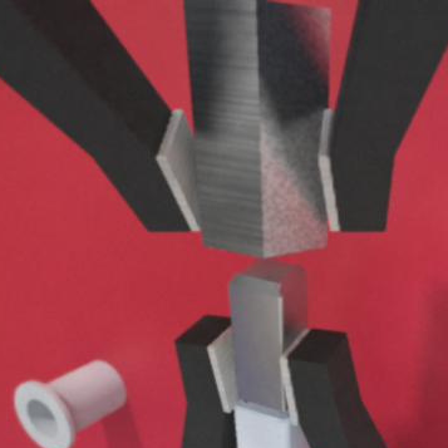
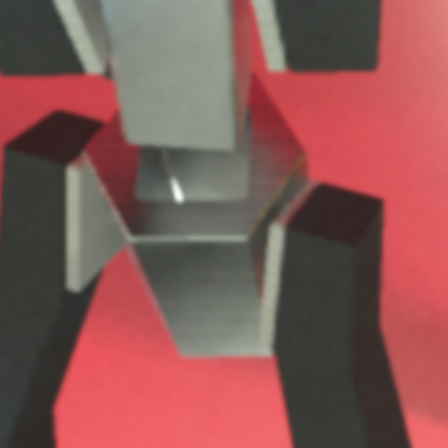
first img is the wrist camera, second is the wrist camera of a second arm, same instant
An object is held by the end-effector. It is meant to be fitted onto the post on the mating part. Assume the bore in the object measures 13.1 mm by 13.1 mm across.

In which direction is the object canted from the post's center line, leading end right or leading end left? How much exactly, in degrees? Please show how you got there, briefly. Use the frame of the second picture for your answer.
Leading end at x=194, y=151
30 mm back along its center line: x=222, y=253
If it were straight, that would be at x=208, y=274
The difference has a component of 16.0 px right
At about 7.11 px/mm, that's 16.0 / 7.11 = 2.3 mm
Its back end leans asin(2.3 / 30) = 4° that way, so its leading end points left
Final answer: left, 4 deg

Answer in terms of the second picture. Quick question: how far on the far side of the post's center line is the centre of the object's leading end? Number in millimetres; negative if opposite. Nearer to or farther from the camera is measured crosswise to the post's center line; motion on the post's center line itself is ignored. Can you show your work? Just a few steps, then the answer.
The second picture: leading end at x=194, y=151, post at x=191, y=112
The first picture: leading end at x=267, y=236, post at x=268, y=269
Let g be the gap along the axis, d the offset away from the second picture's camera, and s the offset to the right in the second picture
s ≈ -0.1 mm
In the second picture it looks 4.7 mm out along the axis: 0.62 g - 0.79 d = 4.7
In the first picture it looks 6.6 mm out along the axis: 0.88 g + 0.35 d + 0.32 s = 6.6
Solving: g = 7.5 mm, d = 0.0 mm
Final answer: 0.0

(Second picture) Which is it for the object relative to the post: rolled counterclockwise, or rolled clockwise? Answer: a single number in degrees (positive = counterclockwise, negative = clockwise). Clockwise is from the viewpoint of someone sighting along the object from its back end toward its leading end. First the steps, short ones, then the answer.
Across its leading end, its midline runs from x=88, y=151 to x=300, y=151
Matched to the post, that would run from x=89, y=146 to x=299, y=156
So it's rolled about 3° clockwise
Final answer: -3

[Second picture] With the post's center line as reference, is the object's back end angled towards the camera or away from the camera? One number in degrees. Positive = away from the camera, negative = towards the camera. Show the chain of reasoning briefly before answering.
Leading end at x=194, y=151
30 mm back along its center line: x=222, y=253
If it were straight, that would be at x=208, y=274
The difference has a component of 18.5 px away from the camera
At about 6.04 px/mm, that's 18.5 / 6.04 = 3.1 mm
Its back end leans asin(3.1 / 30) = 6° that way, so its leading end points towards the camera
Final answer: 6
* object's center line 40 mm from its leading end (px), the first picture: x=260, y=15
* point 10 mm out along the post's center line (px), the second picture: x=196, y=162
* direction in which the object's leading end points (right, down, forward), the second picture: [0.06, -0.47, -0.88]
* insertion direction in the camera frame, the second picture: [0.11, -0.57, -0.82]
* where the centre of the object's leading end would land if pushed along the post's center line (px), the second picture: x=190, y=112
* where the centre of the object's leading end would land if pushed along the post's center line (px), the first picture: x=268, y=269
